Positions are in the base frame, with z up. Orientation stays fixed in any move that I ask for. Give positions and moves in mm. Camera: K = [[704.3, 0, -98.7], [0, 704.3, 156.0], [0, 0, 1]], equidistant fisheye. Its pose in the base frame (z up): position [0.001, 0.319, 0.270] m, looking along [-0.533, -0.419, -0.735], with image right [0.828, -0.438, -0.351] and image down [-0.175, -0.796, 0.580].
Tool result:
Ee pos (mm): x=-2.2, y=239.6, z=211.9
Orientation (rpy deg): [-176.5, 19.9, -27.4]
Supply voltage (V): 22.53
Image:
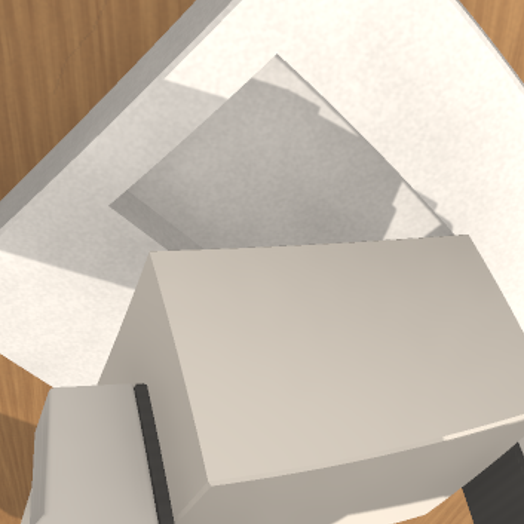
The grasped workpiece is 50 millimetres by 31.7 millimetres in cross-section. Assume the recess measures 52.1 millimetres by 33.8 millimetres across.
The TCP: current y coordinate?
239.6 mm
